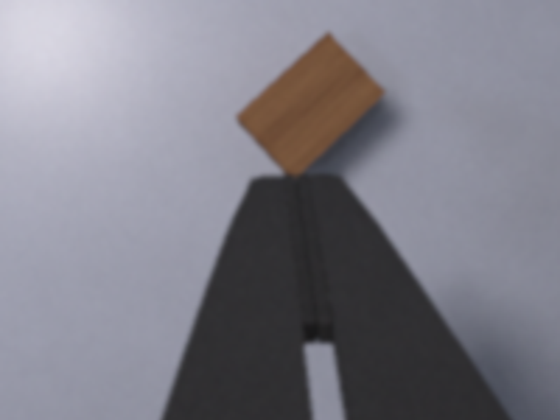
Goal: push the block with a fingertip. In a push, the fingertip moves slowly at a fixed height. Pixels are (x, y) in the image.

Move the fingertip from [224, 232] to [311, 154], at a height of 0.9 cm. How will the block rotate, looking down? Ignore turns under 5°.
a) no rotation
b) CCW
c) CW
b
